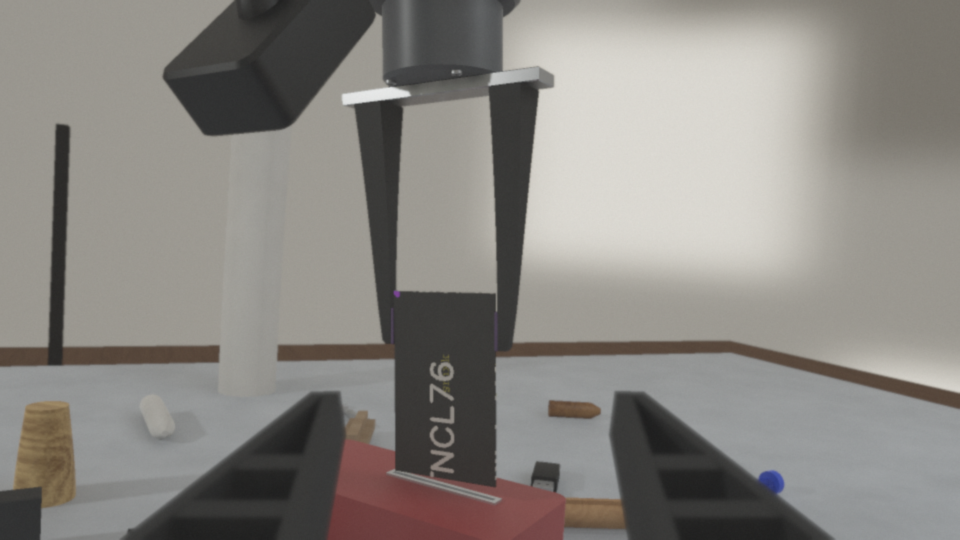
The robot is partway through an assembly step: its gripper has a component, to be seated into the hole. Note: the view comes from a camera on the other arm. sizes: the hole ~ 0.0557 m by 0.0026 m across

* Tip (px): [443, 478]
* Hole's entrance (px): [441, 485]
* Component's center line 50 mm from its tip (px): [443, 370]
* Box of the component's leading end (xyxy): [397, 470, 493, 487]
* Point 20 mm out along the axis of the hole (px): [444, 442]
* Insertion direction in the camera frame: [-0.06, 1.00, 0.05]
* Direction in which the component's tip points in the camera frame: [0.00, 1.00, 0.01]
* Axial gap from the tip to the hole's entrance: 3.5 mm
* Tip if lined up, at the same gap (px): [442, 477]
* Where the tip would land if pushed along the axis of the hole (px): [443, 486]
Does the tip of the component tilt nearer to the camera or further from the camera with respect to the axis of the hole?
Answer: Nearer
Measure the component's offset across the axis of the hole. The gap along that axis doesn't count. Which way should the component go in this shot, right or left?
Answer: It should go left.
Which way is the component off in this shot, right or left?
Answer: It's off to the right.
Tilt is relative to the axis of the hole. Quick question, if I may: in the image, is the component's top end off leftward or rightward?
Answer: It is off 4° leftward.
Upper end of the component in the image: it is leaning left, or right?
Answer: left
